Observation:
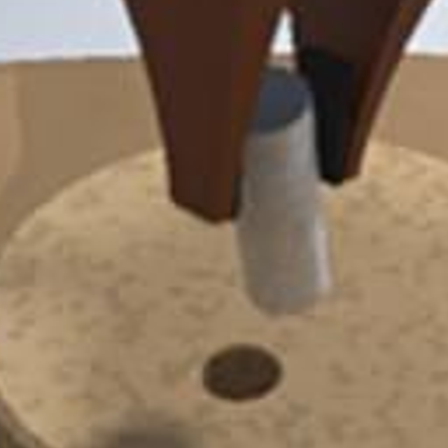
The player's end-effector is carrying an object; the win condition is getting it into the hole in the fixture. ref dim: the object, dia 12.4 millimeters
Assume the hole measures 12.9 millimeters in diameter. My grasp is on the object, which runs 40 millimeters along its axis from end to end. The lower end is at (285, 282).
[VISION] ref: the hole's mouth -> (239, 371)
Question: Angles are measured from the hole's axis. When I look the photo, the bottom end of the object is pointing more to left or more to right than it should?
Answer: right

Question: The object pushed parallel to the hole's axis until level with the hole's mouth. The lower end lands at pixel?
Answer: (283, 372)

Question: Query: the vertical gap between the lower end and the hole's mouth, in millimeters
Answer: 18.1

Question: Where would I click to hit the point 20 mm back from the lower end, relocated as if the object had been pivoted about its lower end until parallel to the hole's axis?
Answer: (288, 170)

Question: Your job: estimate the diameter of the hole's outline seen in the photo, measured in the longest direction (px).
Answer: 80

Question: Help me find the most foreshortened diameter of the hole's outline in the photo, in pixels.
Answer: 53

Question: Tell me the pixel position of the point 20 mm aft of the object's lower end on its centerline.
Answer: (274, 197)

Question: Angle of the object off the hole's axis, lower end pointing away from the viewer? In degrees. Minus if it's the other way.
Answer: +17

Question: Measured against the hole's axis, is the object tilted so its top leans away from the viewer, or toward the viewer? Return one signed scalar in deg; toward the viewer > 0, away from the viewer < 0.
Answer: +17
